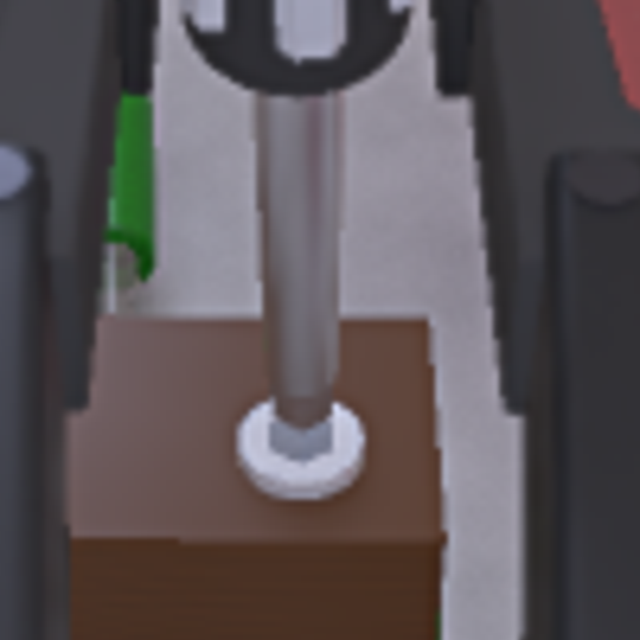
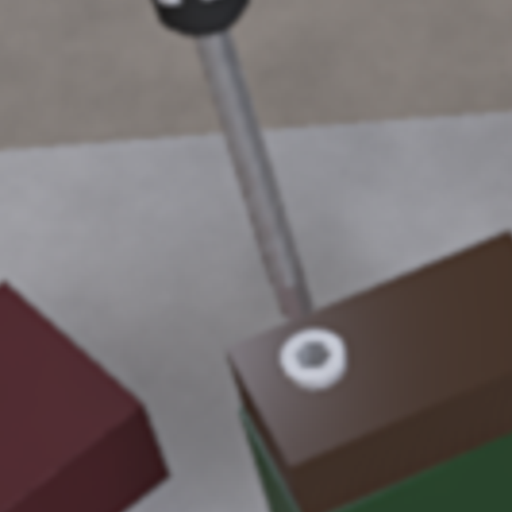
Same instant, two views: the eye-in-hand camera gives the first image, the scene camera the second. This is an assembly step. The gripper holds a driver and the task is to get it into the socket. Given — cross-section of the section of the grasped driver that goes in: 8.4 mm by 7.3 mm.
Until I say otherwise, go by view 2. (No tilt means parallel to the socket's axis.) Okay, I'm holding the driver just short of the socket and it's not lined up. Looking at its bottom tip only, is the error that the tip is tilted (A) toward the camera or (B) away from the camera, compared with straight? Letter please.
A
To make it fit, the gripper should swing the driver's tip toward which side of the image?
Left
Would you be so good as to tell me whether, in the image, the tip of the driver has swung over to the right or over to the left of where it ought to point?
It has swung 3° over to the right.
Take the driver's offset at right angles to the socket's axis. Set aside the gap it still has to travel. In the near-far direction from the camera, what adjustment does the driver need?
Move it nearer the camera.
